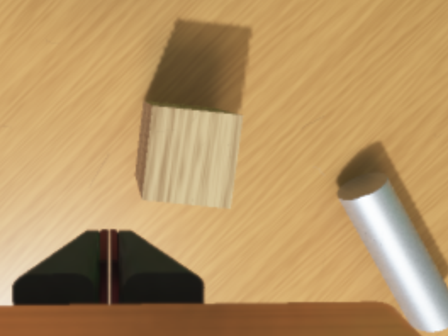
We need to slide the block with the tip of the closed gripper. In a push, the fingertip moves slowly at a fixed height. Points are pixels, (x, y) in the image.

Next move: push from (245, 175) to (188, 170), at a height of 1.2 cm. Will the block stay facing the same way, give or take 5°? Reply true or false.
false
